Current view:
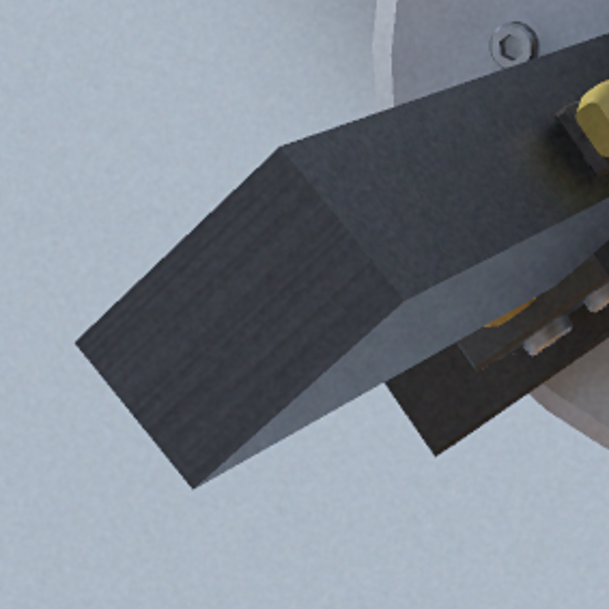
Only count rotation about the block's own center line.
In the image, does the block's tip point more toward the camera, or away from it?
toward
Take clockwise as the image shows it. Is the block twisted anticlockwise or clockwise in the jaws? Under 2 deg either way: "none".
anticlockwise
